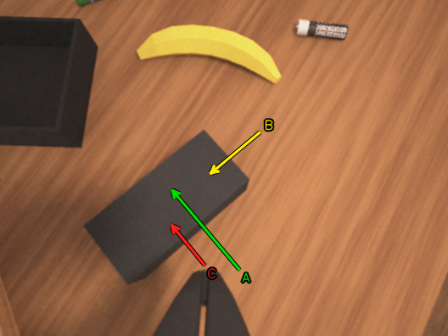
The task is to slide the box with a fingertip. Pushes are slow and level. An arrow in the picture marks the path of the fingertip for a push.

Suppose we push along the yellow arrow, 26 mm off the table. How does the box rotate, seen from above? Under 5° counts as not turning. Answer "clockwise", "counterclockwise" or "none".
none
